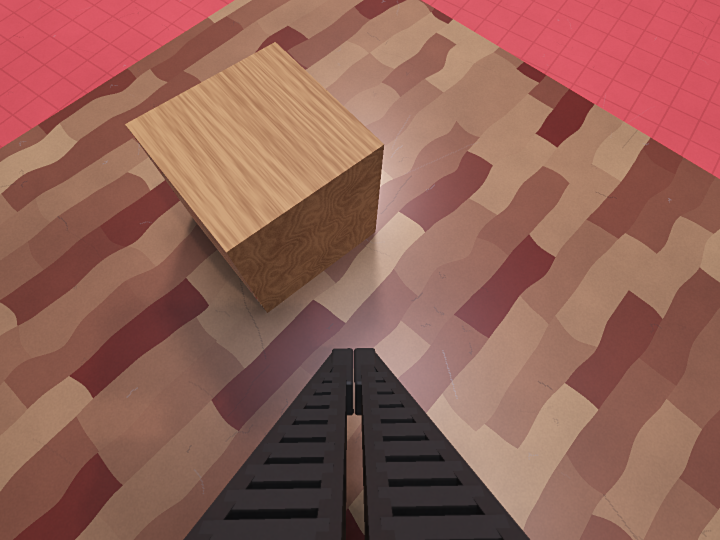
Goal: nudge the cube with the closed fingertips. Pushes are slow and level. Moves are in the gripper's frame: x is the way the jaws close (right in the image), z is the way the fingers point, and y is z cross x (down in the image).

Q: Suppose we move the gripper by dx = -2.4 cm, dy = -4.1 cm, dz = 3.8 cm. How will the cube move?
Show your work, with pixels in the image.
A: The push goes from (353, 362) to (280, 199).
In the image, it goes mostly up.
The center of mass is at (271, 187). Projected to the push's height, it's at (262, 160).
The push's line passes through the center of mass.
Pushing up, through the center of mass, slides it with almost no turn.
Answer: It slides along with almost no turn.
